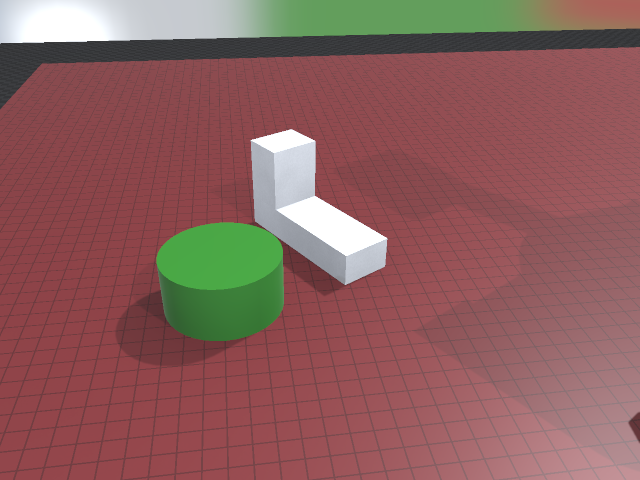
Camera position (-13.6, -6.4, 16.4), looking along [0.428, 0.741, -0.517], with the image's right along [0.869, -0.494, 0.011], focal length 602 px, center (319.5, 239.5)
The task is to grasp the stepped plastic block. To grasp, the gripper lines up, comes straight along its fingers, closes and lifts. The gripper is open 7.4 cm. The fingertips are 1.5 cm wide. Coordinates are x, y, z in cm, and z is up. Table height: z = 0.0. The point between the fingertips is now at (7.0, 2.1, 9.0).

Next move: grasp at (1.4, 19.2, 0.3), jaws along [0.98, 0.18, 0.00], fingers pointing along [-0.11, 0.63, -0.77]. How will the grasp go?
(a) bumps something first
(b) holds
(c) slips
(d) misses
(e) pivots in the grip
a
